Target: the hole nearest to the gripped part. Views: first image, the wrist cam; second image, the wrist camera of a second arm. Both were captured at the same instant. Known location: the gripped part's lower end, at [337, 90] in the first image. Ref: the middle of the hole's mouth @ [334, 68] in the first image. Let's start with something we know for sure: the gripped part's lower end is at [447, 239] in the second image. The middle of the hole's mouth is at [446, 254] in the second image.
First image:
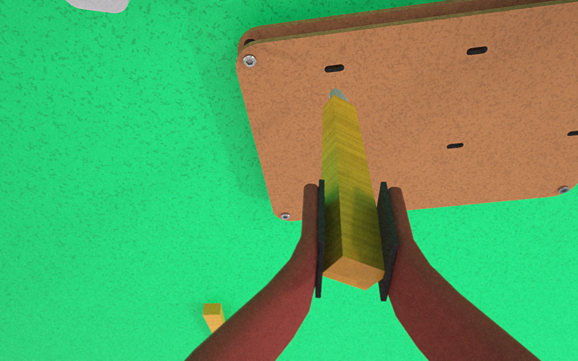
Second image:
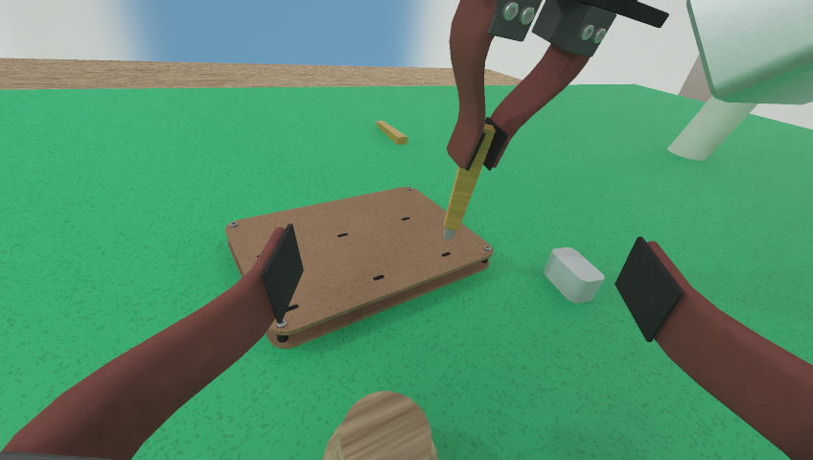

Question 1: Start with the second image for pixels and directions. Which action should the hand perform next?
Tilt the gripped part's back end 4° to the left, pivoting on its leading end. Twist it 37° anticlockwise, as seen from its back end. Move the gripped part 1 mm to the right and 1 mm toward the viewer. Then push it straight in.
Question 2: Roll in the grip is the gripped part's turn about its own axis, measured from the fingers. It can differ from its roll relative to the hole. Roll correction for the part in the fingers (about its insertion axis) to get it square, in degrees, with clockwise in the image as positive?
-30°
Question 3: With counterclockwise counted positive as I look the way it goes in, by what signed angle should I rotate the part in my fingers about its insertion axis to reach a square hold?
30°
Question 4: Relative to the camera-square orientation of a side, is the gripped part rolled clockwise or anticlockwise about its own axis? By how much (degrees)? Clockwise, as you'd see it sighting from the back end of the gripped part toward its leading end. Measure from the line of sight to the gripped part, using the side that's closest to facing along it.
Can't tell exactly from this view: probably between 17° clockwise and 20° anticlockwise. A closer look or another angle would help.
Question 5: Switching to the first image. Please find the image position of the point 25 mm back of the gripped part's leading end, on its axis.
[342, 139]
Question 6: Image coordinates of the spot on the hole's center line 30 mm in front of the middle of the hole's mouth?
[343, 126]
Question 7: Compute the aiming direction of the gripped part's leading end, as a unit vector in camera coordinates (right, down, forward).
[0.03, -0.72, 0.70]
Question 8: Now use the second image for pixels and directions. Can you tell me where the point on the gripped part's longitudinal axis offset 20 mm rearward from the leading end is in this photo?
[455, 211]
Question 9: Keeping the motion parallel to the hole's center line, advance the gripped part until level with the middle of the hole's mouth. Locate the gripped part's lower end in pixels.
[444, 252]
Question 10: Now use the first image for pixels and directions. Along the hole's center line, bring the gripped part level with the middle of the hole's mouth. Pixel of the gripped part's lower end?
[334, 73]
